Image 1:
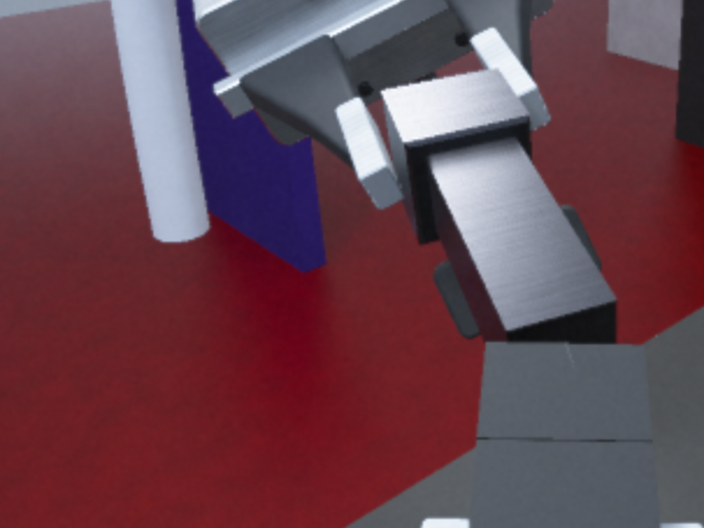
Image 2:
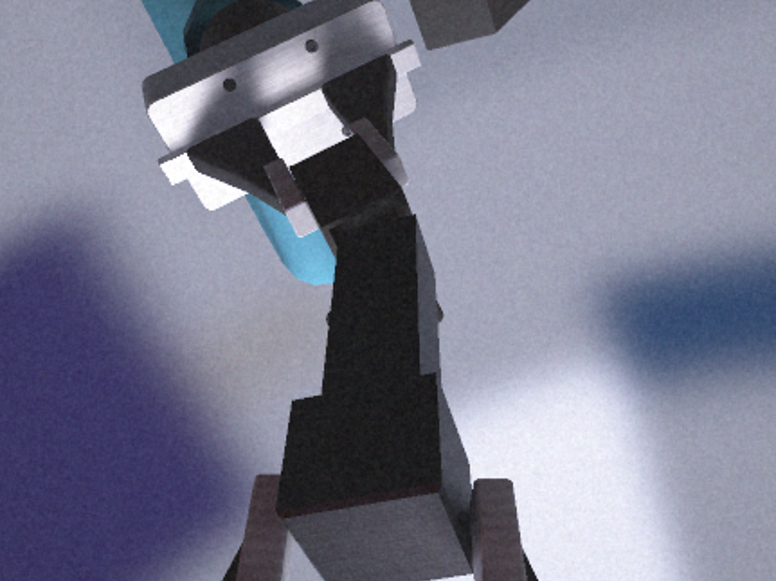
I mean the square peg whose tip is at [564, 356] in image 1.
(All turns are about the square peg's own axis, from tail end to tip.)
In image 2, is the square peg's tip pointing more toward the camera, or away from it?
Away
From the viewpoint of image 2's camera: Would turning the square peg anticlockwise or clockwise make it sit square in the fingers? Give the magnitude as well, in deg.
Clockwise, 18°
